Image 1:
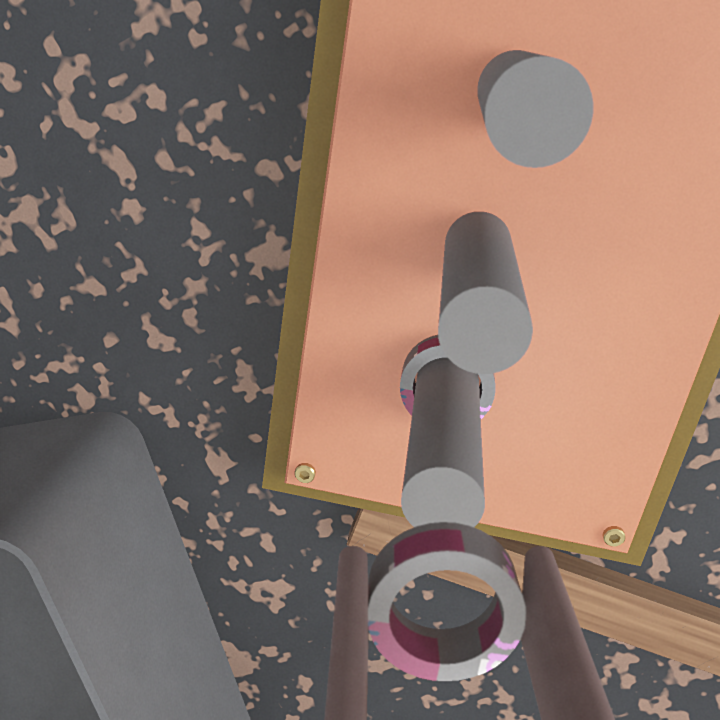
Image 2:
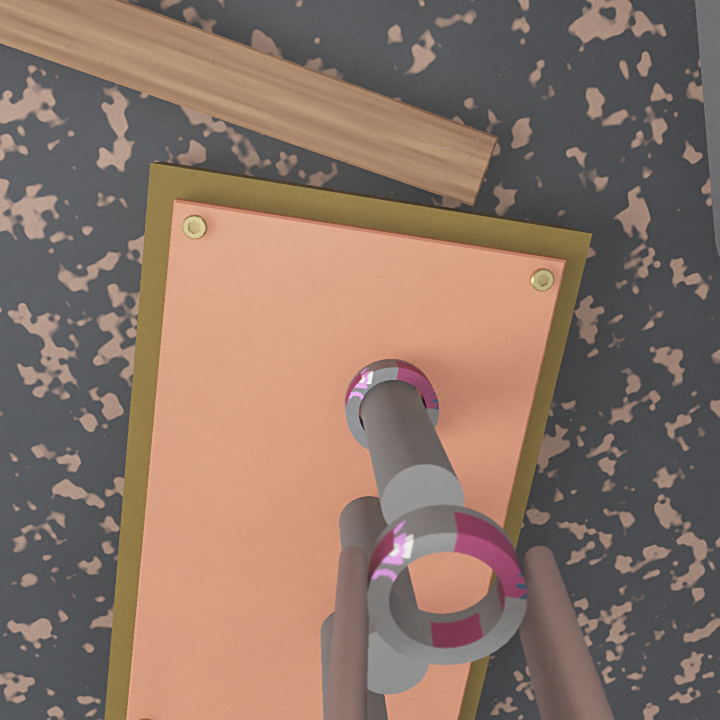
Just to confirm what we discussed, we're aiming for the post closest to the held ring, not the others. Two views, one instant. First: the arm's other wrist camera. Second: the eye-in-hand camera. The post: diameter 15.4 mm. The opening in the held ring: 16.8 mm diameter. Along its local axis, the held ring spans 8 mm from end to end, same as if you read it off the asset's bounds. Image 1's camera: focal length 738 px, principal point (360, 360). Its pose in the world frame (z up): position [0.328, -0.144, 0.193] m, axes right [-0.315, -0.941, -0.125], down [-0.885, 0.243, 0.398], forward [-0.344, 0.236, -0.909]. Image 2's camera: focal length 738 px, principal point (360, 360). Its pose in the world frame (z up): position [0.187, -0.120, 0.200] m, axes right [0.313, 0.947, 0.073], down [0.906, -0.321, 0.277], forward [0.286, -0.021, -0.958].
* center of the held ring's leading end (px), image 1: (442, 585)
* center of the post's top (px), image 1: (442, 503)
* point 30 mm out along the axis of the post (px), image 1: (438, 620)
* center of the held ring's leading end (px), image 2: (442, 568)
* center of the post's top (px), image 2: (423, 502)
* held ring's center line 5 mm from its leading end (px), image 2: (445, 589)
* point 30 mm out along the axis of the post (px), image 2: (455, 598)
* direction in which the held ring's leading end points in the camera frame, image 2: [0.03, -0.34, 0.94]
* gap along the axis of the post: 22.1 mm
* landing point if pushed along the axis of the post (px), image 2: (420, 502)
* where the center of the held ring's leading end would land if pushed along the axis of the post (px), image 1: (445, 503)

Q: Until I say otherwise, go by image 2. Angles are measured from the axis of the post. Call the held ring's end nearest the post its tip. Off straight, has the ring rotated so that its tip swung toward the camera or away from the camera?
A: Toward the camera

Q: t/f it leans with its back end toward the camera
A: false

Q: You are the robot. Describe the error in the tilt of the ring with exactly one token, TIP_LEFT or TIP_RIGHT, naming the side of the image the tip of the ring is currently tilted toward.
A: TIP_RIGHT
